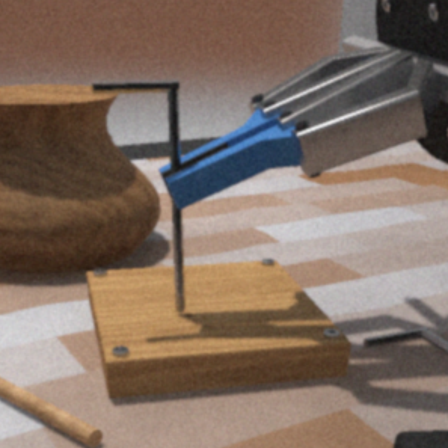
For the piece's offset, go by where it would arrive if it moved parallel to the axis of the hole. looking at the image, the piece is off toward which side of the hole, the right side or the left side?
the left side
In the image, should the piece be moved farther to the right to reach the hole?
Yes
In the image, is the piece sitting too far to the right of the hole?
No
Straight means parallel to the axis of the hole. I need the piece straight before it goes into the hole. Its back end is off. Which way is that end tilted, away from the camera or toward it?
Away from the camera.
